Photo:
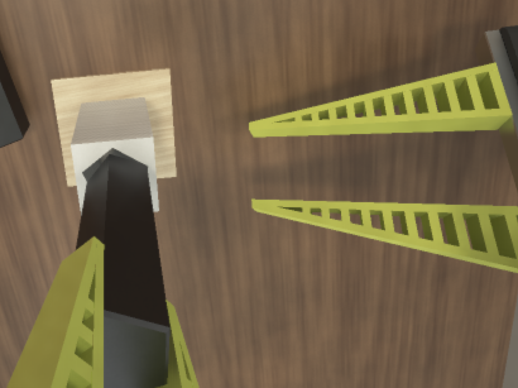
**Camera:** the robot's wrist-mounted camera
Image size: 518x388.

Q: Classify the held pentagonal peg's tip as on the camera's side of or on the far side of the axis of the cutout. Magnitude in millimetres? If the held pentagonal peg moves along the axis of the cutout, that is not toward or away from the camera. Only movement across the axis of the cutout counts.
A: 1 mm to the far side
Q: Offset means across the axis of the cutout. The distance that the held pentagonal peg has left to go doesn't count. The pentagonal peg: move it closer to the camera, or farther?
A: Closer
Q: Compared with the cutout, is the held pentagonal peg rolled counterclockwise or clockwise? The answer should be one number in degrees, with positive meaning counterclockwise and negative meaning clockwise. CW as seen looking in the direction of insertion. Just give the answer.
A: 12
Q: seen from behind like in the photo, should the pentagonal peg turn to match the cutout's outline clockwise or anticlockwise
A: clockwise
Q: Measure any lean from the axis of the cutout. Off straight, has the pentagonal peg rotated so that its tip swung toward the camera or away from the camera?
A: Away from the camera
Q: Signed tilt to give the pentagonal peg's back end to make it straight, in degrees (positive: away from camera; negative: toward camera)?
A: +2°
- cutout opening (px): (116, 179)
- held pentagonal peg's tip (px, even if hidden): (119, 181)
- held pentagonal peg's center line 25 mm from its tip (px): (119, 209)
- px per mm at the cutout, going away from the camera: 1.7
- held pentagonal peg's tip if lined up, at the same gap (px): (116, 179)
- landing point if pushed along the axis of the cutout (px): (119, 181)
